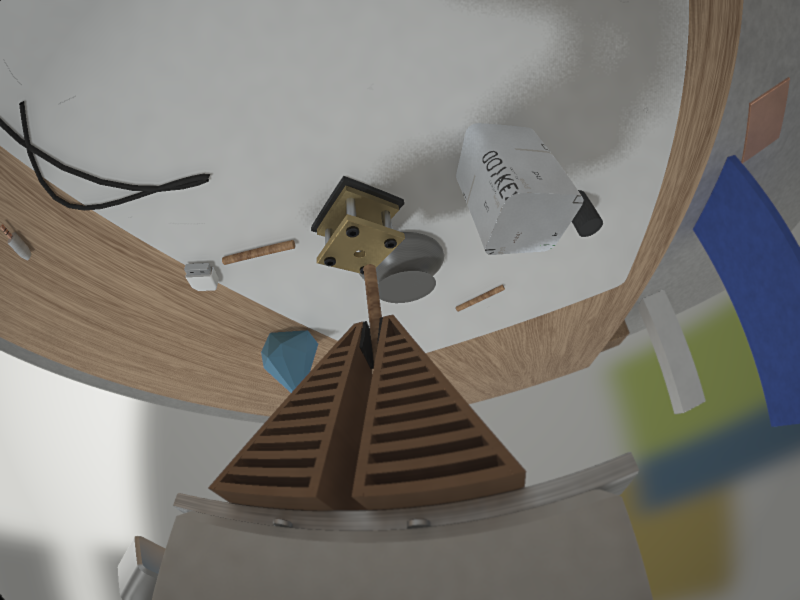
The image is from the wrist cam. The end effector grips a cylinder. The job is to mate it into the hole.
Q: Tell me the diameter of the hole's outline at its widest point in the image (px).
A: 12 px
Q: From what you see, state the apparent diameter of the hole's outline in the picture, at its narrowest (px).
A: 7 px
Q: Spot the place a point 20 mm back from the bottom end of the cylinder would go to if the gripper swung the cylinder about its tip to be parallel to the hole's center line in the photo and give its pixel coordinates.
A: (374, 305)
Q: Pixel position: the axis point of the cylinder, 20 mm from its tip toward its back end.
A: (373, 305)
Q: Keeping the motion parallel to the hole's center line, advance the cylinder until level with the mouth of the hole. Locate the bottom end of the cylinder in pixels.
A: (366, 238)
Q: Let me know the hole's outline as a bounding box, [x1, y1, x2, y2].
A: [354, 250, 365, 257]
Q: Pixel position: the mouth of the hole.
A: (359, 254)
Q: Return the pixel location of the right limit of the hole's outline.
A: (365, 253)
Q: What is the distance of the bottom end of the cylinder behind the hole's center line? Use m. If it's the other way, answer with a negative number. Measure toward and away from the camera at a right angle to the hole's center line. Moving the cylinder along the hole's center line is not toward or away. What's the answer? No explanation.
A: -0.012
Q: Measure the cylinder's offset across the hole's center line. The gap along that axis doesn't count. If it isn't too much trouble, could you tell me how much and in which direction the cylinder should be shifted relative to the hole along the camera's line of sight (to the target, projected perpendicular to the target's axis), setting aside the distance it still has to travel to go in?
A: 12 mm away from the camera
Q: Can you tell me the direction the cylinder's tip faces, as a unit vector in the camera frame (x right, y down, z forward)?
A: [-0.15, -0.88, 0.45]
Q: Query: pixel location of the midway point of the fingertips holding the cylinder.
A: (378, 330)
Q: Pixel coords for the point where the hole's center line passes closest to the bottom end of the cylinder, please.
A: (362, 281)
